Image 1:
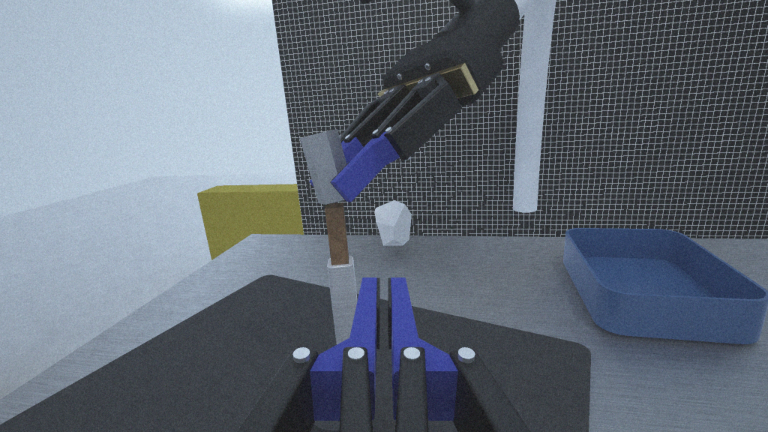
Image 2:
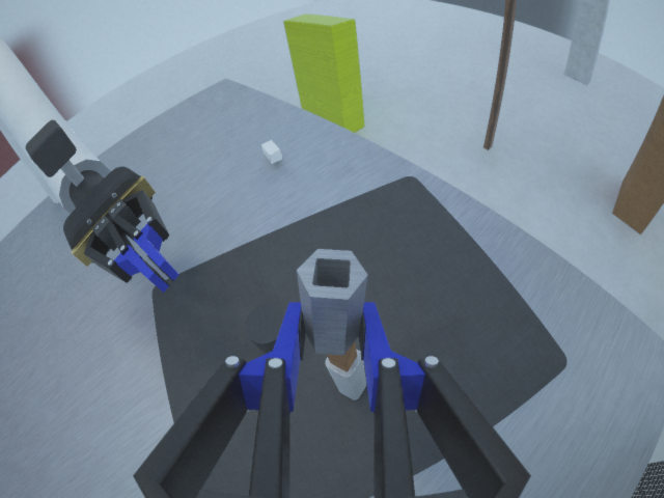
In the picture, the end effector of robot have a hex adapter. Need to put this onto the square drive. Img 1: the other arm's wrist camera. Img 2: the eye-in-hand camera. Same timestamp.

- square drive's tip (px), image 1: [334, 205]
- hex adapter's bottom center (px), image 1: [336, 199]
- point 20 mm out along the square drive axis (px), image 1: [331, 177]
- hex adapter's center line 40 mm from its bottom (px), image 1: [321, 142]
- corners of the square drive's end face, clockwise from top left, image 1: [325, 204], [343, 202], [343, 207], [324, 208]
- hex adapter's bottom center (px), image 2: [331, 333]
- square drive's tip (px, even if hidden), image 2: [335, 333]
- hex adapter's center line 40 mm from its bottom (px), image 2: [331, 283]
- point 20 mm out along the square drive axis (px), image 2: [330, 316]
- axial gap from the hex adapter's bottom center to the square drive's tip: 4.7 mm
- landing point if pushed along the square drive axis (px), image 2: [333, 336]
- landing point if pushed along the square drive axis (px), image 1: [337, 205]
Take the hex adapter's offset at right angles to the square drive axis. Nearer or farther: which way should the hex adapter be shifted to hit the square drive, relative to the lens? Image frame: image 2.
Farther
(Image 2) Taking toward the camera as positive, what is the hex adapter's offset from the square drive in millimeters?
1.3 mm
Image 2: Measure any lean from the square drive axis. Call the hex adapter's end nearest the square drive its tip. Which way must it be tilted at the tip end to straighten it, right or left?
right
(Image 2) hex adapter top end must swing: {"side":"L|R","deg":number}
{"side":"L","deg":9}
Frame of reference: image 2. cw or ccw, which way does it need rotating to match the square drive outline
cw
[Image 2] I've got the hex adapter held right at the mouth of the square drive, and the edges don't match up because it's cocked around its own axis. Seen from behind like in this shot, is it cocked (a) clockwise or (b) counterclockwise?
b
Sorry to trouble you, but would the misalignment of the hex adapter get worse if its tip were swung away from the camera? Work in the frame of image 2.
No
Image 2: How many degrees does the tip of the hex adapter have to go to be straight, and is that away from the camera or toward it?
4°, away from the camera
